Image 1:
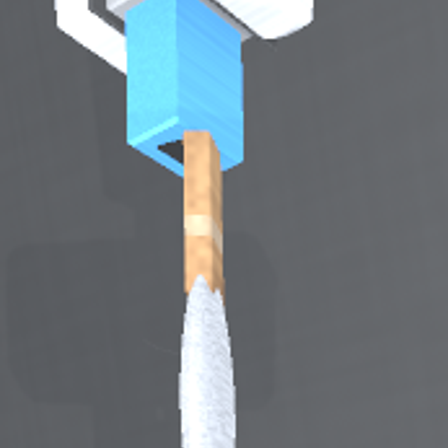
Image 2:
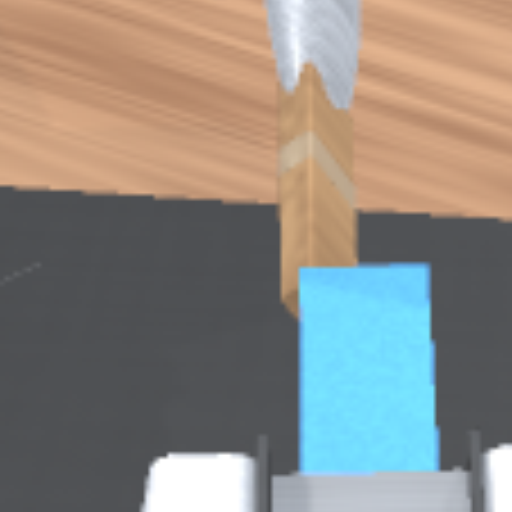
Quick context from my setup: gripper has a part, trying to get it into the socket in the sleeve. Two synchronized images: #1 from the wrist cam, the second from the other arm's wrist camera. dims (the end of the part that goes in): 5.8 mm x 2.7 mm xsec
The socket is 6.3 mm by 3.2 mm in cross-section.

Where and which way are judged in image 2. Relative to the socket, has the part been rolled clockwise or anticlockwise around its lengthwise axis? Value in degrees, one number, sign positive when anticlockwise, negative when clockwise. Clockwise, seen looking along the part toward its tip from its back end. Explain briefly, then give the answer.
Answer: Across its tip, its midline runs from (296, 320) to (338, 306)
Matched to the socket, that would run from (294, 313) to (340, 312)
So it's rolled about 26° clockwise
Final answer: -26
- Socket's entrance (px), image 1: (186, 154)
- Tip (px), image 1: (202, 144)
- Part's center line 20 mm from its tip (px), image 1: (206, 324)
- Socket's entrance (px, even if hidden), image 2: (365, 320)
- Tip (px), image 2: (317, 313)
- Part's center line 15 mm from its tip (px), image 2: (314, 127)
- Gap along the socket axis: 0.2 mm
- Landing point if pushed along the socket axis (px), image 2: (317, 315)
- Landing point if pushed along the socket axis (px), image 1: (202, 142)
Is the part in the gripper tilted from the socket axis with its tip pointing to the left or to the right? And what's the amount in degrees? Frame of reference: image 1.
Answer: 0 degrees
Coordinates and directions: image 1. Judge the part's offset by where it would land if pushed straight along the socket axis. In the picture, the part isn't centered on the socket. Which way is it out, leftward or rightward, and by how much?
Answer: Rightward, 1.7 mm
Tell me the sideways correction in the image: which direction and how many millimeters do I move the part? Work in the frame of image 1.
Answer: Left, 1.7 mm
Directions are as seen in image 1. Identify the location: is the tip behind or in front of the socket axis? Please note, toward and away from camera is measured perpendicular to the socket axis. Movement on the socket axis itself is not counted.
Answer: In front
